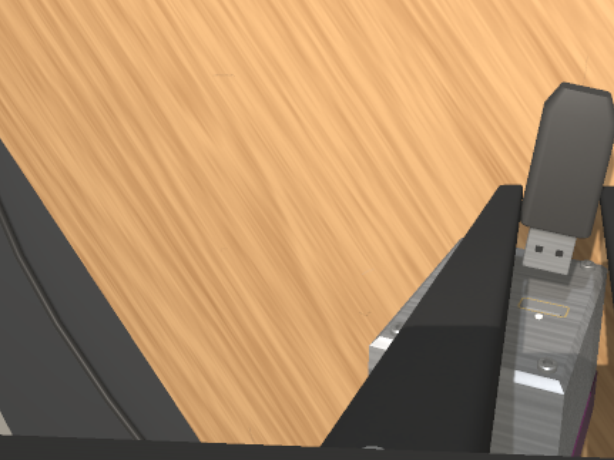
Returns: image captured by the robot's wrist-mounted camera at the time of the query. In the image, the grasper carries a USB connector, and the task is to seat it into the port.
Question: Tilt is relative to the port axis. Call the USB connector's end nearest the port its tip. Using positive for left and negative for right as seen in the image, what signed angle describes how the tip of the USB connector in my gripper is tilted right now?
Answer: 7°
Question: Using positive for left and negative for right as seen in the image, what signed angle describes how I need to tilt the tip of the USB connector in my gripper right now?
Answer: -7°
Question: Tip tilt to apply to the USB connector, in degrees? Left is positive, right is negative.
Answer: -7°
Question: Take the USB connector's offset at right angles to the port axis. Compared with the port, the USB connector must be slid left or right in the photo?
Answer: Right
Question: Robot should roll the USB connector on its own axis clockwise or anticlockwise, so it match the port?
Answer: clockwise
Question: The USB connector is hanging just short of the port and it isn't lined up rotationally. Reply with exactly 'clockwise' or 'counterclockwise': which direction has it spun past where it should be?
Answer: counterclockwise
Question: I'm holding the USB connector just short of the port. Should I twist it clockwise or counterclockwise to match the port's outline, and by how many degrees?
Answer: Clockwise, 12 degrees.
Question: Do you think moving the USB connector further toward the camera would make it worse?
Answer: Yes
